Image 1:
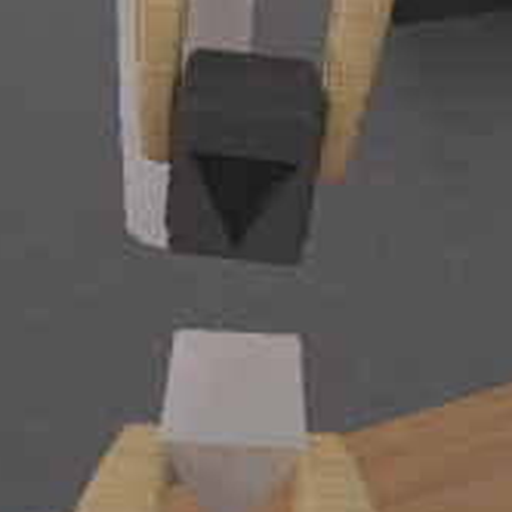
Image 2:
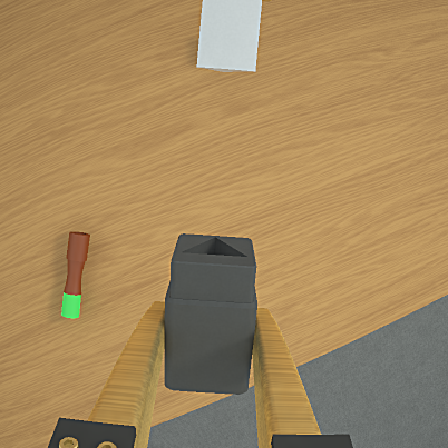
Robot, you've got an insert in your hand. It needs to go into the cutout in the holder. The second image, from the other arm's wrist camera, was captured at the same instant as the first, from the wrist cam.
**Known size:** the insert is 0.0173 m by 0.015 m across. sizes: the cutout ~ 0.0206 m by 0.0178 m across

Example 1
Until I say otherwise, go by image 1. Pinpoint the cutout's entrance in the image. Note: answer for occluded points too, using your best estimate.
(241, 188)
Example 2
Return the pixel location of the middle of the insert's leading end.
(235, 364)
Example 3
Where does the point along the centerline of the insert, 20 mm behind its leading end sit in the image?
(232, 434)
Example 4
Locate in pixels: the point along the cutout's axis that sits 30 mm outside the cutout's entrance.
(238, 248)
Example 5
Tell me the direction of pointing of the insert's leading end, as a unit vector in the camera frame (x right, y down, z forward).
[-0.02, -0.45, 0.89]
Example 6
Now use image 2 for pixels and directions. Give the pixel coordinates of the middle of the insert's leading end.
(225, 70)
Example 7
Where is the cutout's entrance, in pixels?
(214, 248)
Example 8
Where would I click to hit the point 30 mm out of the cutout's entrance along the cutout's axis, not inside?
(221, 153)
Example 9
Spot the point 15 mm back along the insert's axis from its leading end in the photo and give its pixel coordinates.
(229, 23)
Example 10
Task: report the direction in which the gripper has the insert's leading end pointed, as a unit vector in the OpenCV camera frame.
[-0.09, 0.92, 0.37]
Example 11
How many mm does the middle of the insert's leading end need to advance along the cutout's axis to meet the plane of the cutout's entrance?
55.3 mm
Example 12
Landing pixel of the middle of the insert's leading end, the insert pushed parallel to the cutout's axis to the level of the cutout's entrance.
(212, 240)
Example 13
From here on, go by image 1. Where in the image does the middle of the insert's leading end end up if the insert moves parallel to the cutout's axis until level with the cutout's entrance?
(242, 229)
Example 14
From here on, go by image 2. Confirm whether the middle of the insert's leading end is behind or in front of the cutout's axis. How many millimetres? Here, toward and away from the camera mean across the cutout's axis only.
behind, 7.8 mm
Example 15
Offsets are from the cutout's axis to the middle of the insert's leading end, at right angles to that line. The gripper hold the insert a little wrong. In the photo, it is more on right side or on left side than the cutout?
Left side
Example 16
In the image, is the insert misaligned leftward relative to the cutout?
Yes
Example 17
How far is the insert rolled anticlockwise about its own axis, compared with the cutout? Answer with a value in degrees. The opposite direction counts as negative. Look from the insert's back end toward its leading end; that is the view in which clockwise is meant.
4
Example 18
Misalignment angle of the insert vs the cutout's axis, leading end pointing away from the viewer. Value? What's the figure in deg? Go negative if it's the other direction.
0
